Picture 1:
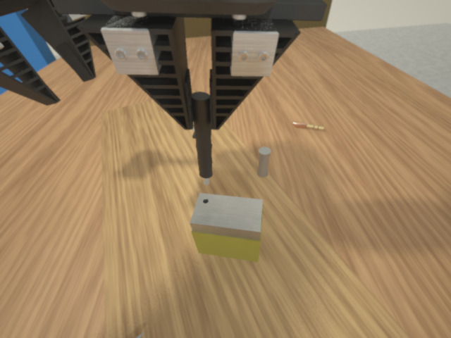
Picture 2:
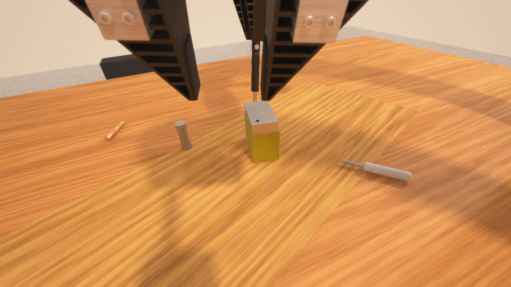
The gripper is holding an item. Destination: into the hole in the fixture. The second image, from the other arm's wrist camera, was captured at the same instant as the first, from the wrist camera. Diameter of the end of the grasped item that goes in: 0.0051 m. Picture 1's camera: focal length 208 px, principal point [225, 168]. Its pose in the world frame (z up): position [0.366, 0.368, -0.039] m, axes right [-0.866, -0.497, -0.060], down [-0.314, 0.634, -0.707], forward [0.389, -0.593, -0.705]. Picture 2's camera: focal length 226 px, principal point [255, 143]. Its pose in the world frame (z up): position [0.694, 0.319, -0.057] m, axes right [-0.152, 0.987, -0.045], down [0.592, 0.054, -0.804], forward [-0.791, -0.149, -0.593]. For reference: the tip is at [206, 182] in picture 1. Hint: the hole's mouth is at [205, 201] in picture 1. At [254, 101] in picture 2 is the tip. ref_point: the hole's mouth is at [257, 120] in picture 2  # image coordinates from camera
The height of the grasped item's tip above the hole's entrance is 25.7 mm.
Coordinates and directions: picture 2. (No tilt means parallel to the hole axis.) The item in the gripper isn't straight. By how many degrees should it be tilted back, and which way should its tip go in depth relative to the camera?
7°, tip away from the camera
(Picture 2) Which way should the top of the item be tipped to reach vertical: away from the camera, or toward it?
toward
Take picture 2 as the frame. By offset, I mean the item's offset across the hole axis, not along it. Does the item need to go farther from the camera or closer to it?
Closer to the camera, by 3 mm.
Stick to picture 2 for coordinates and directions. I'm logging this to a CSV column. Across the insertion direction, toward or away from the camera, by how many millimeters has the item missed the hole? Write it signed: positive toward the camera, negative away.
-3
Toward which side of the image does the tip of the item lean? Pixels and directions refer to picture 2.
Left
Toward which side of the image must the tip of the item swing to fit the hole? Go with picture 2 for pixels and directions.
Right
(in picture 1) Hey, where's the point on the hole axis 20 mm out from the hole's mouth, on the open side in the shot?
[202, 187]
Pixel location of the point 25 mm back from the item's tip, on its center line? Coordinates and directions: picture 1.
[205, 164]
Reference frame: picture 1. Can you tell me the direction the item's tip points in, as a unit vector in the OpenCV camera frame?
[-0.03, 0.63, 0.78]
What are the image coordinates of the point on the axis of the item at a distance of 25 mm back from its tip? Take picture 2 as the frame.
[255, 80]
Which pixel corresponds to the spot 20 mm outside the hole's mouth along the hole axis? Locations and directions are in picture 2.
[256, 106]
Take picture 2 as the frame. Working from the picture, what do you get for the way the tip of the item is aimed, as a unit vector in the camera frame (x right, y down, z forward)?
[-0.02, 0.87, 0.49]
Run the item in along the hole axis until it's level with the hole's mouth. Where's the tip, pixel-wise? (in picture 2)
[255, 119]
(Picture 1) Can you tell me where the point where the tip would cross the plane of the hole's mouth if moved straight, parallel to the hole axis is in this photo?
[209, 200]
